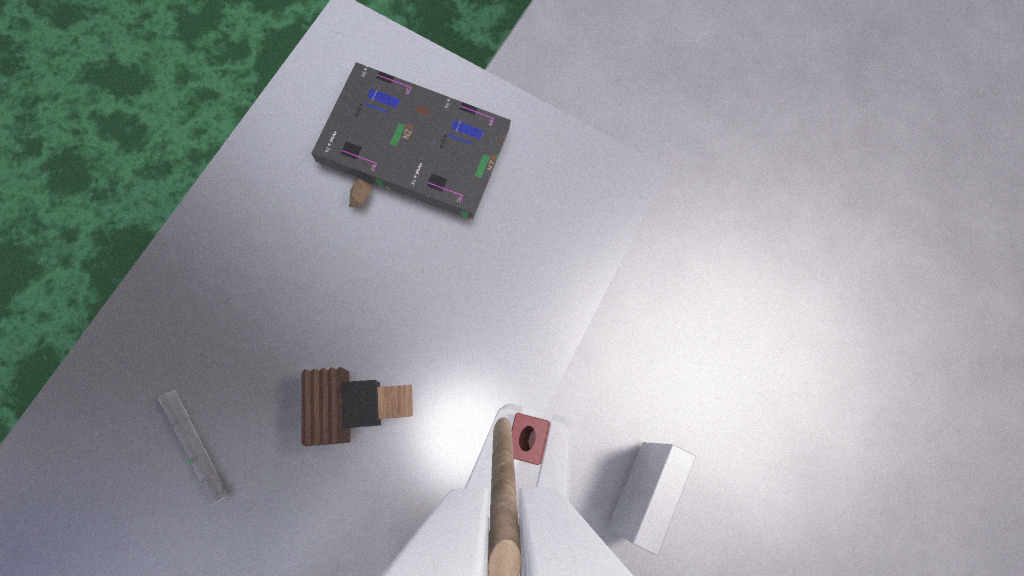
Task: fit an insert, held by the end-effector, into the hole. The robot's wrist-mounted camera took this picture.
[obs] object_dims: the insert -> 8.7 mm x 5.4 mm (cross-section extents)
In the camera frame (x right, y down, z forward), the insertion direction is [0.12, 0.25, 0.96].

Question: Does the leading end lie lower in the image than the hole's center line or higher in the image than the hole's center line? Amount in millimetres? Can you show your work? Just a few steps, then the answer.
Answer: Leading end at (502, 431), hole at (527, 438)
Gap along the axis ≈ 36.4 mm
Pushed straight in, it lands at (515, 433)
Its miss has a component of 5.1 px up in the image
Scale that way ≈ 2.89 px/mm
Offset = 5.1 / 2.89 = 1.8 mm
Answer: higher, 1.8 mm
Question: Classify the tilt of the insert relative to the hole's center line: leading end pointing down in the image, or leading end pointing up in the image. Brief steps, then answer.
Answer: Leading end at (502, 431)
50 mm back along its center line: (503, 493)
If it were straight, that would be at (472, 426)
The difference has a component of 66.8 px down in the image
At about 4.76 px/mm, that's 66.8 / 4.76 = 14.0 mm
Its rear end leans asin(14.0 / 50) = 16° that way, so its leading end points up in the image
Answer: up
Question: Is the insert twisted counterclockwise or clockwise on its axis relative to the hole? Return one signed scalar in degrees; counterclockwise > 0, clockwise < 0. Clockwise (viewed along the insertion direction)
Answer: 6
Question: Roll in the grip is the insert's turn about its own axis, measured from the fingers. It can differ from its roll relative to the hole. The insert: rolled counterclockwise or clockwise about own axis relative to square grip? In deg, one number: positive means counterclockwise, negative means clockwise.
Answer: -9
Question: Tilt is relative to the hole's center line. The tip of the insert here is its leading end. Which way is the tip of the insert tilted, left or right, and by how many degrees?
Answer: Left, 7 degrees
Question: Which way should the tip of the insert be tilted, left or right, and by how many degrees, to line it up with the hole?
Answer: Right, 7 degrees
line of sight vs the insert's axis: 15 degrees
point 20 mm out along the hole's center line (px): (521, 437)
